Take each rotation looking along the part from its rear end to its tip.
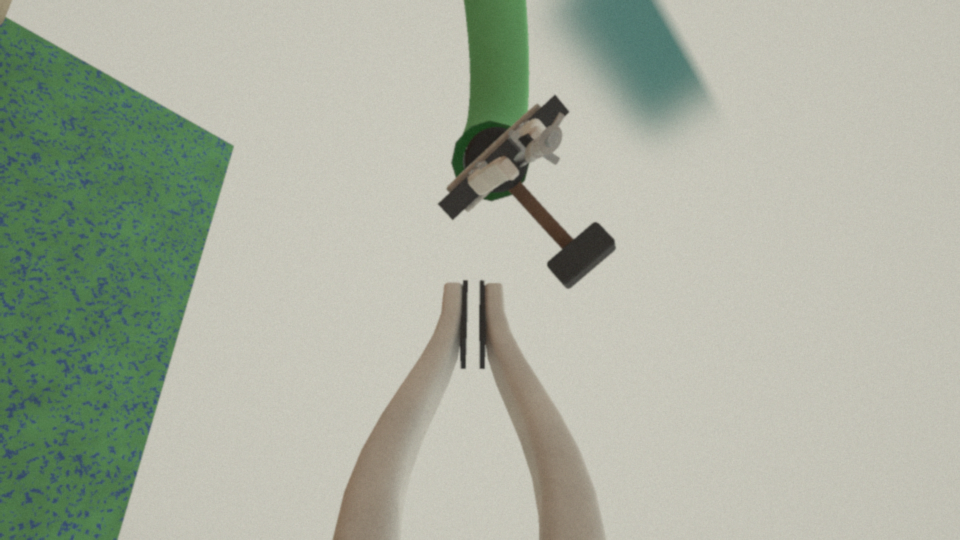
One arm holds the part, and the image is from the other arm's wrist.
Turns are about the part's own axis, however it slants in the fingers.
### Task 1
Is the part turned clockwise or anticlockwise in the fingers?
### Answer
Clockwise
